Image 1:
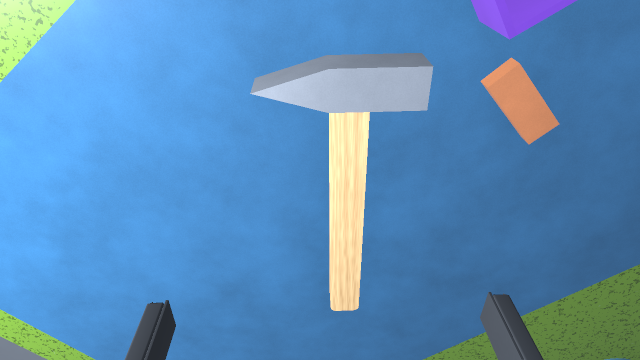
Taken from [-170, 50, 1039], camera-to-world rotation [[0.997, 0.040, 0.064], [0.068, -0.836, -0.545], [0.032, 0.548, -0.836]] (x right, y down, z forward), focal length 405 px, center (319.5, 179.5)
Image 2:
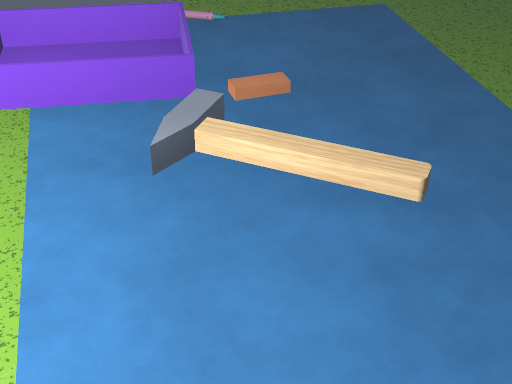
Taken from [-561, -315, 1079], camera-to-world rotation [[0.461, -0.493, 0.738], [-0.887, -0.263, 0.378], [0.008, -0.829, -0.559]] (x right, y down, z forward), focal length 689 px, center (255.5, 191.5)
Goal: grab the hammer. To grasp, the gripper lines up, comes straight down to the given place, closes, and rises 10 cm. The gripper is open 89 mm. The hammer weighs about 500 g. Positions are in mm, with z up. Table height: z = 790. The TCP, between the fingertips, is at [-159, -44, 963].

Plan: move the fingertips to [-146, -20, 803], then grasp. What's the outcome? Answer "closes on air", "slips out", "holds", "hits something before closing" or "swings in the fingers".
hits something before closing

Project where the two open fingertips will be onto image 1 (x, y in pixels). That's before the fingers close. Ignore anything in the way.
[265, 62] and [416, 60]
